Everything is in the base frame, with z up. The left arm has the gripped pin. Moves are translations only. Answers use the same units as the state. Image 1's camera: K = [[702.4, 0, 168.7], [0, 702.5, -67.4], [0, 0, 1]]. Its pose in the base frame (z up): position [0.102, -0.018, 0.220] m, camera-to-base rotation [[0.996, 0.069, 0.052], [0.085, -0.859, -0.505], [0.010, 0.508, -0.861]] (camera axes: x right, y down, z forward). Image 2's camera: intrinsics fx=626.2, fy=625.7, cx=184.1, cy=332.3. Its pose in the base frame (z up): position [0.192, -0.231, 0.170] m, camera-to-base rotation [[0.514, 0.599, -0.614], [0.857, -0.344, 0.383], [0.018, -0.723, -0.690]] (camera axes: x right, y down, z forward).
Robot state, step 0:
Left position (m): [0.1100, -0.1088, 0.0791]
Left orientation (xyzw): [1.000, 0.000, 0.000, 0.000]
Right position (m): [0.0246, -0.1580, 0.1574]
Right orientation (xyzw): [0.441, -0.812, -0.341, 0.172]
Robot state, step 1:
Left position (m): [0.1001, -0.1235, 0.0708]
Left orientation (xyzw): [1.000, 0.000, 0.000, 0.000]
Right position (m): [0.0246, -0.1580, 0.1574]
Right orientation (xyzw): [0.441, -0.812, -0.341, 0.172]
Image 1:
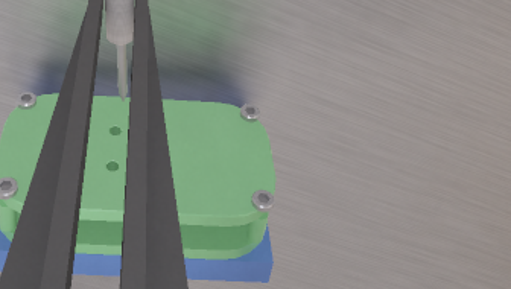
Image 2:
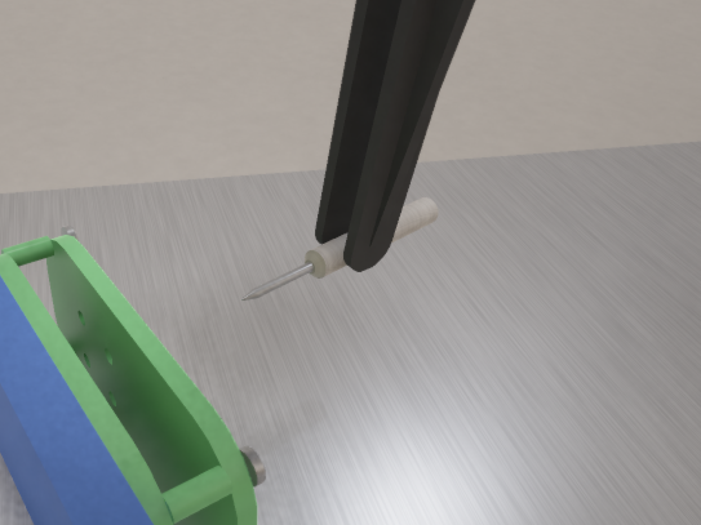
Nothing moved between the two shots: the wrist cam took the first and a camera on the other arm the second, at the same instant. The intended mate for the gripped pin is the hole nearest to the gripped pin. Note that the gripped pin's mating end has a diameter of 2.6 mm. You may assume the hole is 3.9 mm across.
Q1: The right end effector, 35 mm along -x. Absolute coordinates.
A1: [-0.0104, -0.1580, 0.1574]

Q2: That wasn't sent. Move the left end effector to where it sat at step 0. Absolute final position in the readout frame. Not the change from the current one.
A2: [0.1100, -0.1088, 0.0791]

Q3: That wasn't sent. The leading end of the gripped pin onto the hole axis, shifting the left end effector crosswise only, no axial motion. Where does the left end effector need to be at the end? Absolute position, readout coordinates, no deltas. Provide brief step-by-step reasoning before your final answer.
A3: Now at [0.1001, -0.1235, 0.0708]
Move by [-0.0019, 0.0000, -0.0032]
x: 0.1001 - 0.0019 = 0.0982
y: -0.1235 + 0.0000 = -0.1235
z: 0.0708 - 0.0032 = 0.0676
=> [0.0982, -0.1235, 0.0676]
